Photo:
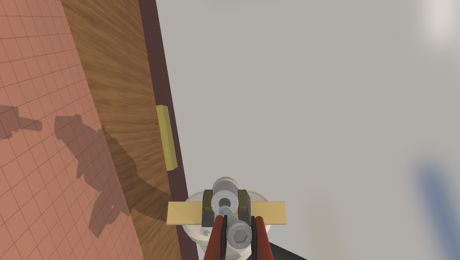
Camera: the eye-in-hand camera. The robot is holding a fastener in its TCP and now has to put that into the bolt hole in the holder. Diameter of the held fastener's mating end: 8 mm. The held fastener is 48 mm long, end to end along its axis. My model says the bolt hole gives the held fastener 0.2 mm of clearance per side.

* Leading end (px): [224, 211]
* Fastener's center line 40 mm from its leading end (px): [237, 231]
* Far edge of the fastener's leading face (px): [224, 217]
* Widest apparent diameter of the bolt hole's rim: 12 px
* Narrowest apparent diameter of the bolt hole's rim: 12 px
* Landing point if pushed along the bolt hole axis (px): [225, 200]
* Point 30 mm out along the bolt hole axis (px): [223, 218]
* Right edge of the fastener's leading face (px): [230, 211]
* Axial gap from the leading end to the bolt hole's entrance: 23.2 mm
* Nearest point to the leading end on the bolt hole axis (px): [223, 214]
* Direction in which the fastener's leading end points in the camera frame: [-0.17, 0.01, 0.99]
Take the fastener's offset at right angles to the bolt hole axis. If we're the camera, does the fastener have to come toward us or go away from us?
away from us
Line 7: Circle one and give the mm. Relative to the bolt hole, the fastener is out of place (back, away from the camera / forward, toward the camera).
Forward, toward the camera, 2.1 mm
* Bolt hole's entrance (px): [224, 203]
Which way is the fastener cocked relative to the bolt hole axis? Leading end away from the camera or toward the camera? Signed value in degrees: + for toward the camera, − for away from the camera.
-5
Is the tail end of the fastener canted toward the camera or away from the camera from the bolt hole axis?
Toward
